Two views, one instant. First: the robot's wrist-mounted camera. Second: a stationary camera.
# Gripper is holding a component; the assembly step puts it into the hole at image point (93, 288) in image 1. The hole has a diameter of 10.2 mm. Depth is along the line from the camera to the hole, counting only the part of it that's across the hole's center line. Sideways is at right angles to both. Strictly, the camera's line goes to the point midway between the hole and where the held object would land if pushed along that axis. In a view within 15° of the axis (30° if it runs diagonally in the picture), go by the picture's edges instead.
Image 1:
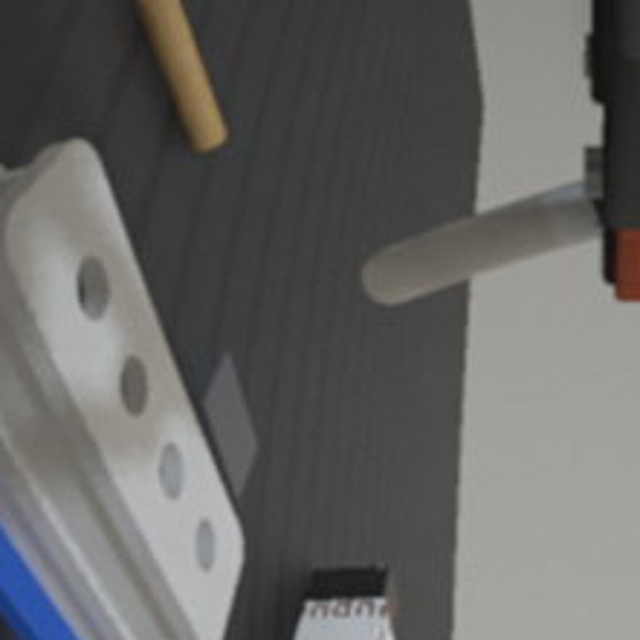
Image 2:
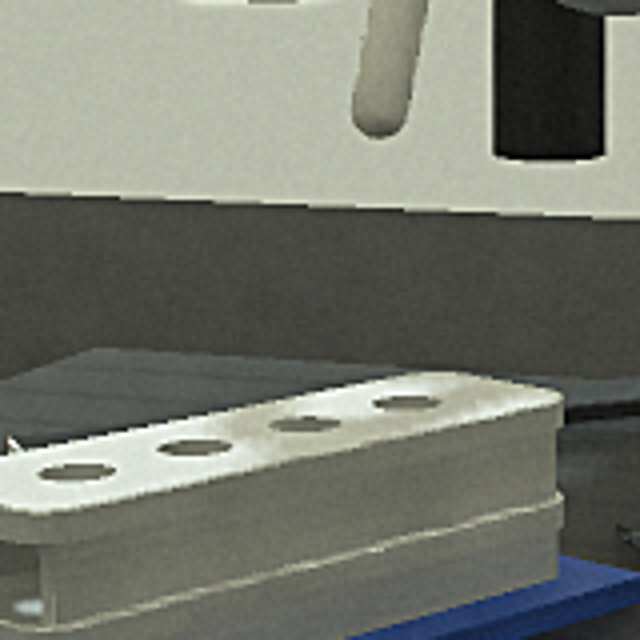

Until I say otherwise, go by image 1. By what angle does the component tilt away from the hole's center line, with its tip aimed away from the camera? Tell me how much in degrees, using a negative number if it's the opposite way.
21

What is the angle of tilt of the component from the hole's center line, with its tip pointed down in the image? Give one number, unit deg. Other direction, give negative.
16

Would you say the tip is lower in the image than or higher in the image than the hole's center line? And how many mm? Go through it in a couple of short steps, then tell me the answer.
Tip at (368, 285), hole at (93, 288)
Gap along the axis ≈ 39.3 mm
Pushed straight in, it lands at (117, 318)
Its miss has a component of 34.8 px down in the image
Scale that way ≈ 6.43 px/mm
Offset = 34.8 / 6.43 = 5.4 mm
Answer: lower, 5.4 mm

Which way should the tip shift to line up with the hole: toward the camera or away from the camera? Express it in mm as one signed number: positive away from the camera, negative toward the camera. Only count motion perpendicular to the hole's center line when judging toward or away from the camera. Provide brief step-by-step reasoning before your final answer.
Image 1: tip at (368, 285), hole at (93, 288)
Image 2: tip at (374, 136), hole at (406, 403)
Let g be the gap along the axis, d the offset away from image 1's camera, and s the offset downward in image 1
s ≈ 5.4 mm
In image 1 it looks 37.8 mm out along the axis: 0.88 g + 0.47 d - 0.01 s = 37.8
In image 2 it looks 36.9 mm out along the axis: 0.98 g - 0.2 d - 0.04 s = 36.9
Solving: g = 39.3 mm, d = 7.0 mm
Answer: -7.0
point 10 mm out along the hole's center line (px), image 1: (154, 276)
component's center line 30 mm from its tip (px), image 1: (559, 218)
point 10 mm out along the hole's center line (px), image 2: (405, 334)
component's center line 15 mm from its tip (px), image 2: (393, 35)
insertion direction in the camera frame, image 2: [0.01, 0.98, 0.17]
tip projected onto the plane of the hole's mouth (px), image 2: (380, 414)

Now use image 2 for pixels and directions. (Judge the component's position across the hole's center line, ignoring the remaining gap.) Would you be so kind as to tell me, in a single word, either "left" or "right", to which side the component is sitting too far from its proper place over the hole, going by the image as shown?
left
